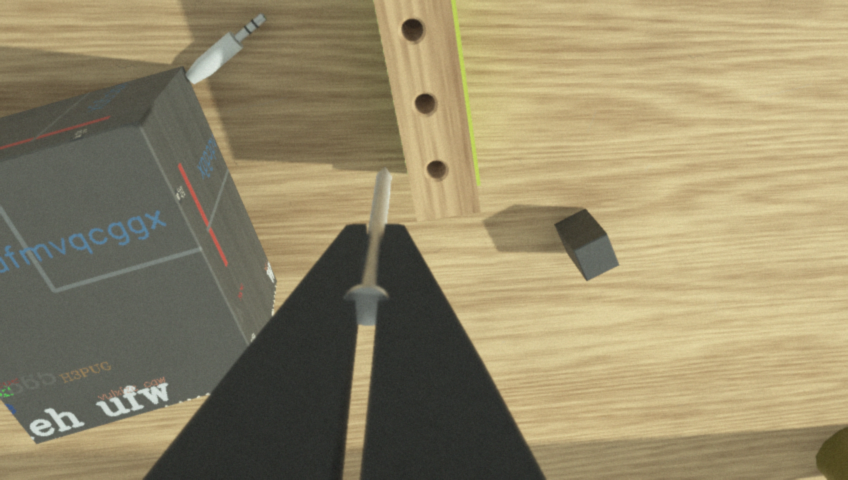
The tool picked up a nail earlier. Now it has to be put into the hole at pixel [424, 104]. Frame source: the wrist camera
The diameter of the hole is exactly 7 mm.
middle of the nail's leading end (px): (385, 168)
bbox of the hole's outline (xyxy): [414, 94, 435, 114]
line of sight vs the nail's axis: 24°
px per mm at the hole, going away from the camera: 3.0
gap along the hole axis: 4.39 cm
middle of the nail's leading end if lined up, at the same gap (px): (425, 155)
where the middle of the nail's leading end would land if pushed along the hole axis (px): (392, 115)
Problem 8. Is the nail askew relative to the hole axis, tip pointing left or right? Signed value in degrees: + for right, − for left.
0
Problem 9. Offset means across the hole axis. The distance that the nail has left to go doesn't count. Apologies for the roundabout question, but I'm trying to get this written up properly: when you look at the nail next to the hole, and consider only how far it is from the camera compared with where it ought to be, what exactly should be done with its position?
Move it closer to the camera
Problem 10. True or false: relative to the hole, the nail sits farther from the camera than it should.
True
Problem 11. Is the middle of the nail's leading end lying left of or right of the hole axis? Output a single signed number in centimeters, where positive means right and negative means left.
-1.05
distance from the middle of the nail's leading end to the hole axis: 1.14 cm
